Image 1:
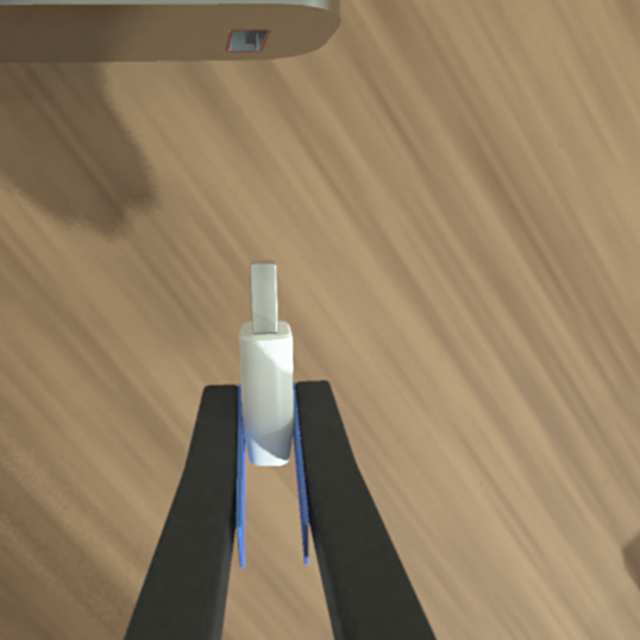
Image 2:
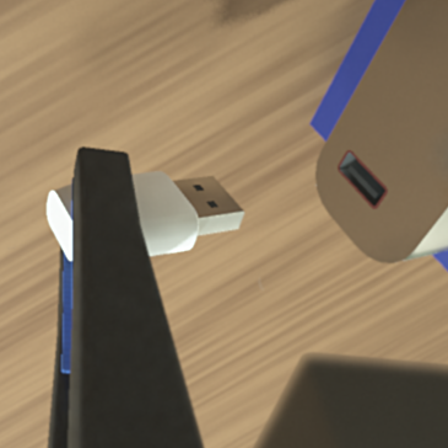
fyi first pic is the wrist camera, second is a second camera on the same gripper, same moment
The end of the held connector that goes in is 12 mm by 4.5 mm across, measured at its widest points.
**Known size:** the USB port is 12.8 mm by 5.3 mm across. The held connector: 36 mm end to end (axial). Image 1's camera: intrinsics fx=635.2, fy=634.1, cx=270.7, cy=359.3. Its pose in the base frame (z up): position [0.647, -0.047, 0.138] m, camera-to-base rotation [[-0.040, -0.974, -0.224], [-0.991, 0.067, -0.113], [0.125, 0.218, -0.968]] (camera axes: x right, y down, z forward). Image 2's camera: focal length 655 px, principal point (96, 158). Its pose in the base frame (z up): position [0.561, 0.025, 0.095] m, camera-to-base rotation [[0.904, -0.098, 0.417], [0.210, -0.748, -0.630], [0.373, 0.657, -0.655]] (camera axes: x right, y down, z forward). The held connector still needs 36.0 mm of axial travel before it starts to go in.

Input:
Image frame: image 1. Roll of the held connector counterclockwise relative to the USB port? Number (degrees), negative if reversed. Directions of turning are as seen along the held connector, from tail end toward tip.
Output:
6
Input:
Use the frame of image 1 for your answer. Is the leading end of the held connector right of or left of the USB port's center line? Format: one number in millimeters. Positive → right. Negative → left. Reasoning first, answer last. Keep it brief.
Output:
Tip at (262, 261), USB port at (246, 41)
Gap along the axis ≈ 36.0 mm
Pushed straight in, it lands at (253, 42)
Its miss has a component of 6.6 px right
Scale that way ≈ 6.08 px/mm
Offset = 6.6 / 6.08 = 1.1 mm
Answer: 1.1
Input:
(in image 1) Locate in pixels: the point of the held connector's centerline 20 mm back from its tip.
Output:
(266, 370)
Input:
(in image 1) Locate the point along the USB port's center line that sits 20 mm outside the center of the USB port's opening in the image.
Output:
(252, 167)
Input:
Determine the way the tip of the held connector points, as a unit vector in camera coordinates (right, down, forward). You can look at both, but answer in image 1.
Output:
[-0.03, -0.97, -0.22]
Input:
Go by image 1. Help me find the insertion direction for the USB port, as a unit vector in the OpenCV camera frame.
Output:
[-0.04, -0.97, -0.22]
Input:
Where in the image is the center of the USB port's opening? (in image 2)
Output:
(361, 179)
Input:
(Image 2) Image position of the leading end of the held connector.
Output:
(225, 201)
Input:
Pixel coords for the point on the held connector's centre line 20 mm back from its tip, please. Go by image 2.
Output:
(139, 214)
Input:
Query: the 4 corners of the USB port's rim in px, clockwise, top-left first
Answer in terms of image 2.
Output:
(349, 151), (386, 190), (374, 207), (338, 168)
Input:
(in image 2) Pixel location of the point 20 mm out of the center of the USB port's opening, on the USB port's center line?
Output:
(291, 189)
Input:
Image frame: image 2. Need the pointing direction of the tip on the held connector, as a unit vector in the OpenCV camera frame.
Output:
[0.90, -0.09, 0.42]
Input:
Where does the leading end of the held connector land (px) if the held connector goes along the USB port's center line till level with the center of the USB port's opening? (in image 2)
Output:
(357, 181)
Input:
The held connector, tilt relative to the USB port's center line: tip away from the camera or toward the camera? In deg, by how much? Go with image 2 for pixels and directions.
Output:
1° away
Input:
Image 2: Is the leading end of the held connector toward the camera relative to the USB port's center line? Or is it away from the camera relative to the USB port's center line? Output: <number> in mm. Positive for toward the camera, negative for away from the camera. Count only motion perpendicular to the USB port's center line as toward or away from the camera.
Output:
-1.2
